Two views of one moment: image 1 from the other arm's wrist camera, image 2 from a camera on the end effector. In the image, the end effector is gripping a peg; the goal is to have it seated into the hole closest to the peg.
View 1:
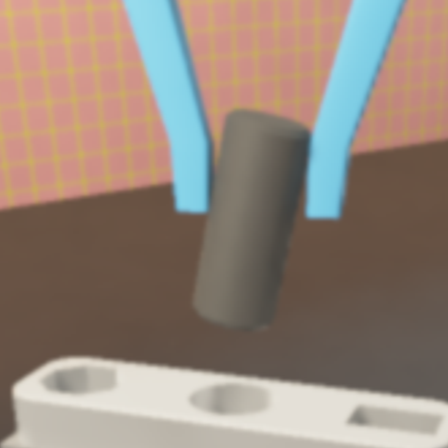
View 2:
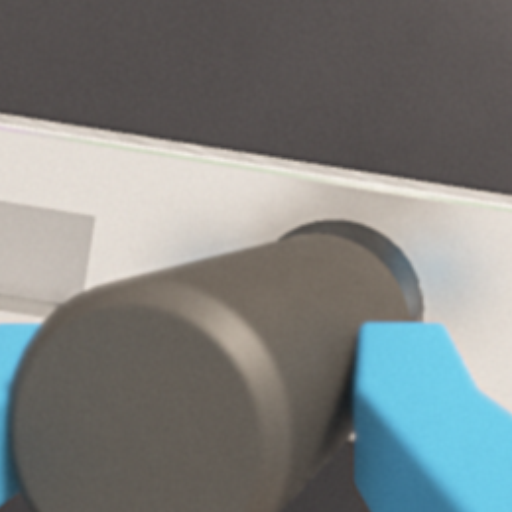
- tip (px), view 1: (232, 317)
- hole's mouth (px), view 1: (233, 398)
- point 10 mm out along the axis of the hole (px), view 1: (232, 370)
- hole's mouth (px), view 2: (333, 309)
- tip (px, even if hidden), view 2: (320, 327)
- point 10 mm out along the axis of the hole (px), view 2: (330, 318)
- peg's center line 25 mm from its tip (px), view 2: (265, 359)
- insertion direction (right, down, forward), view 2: [0.00, -0.02, 1.00]
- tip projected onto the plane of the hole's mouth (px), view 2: (329, 301)
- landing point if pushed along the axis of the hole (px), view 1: (234, 400)
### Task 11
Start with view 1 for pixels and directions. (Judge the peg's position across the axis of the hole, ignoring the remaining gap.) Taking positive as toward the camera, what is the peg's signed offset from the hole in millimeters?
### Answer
+1.5 mm
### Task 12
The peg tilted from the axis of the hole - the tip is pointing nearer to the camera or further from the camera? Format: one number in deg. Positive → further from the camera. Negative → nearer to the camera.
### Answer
2
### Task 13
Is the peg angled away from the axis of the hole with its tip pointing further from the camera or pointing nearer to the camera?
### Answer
further
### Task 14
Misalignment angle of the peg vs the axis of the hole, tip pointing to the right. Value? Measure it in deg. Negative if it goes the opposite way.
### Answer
-11
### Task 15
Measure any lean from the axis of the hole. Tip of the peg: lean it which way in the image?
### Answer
Right
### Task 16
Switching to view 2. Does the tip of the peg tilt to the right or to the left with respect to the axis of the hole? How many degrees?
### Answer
12° right
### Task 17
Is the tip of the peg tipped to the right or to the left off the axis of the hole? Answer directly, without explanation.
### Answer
right
